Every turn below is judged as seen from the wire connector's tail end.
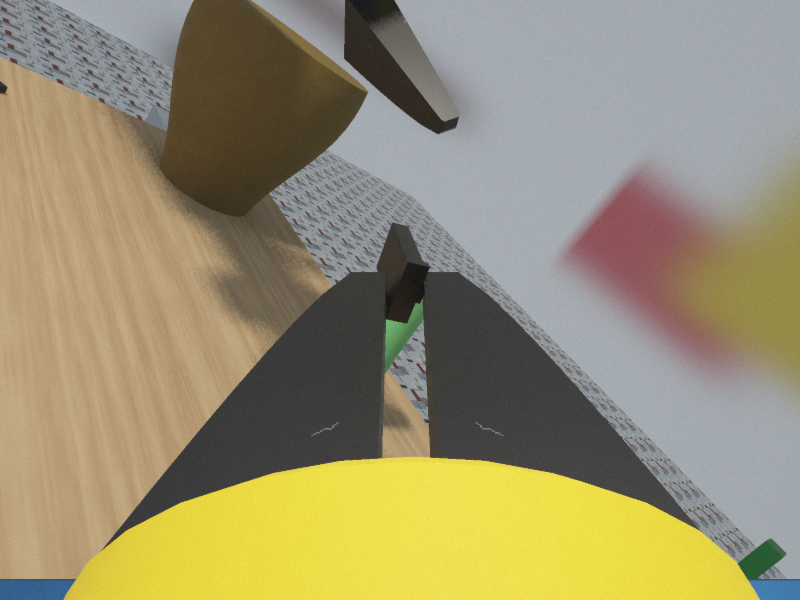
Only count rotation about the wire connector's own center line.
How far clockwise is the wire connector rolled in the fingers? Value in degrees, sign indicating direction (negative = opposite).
+19
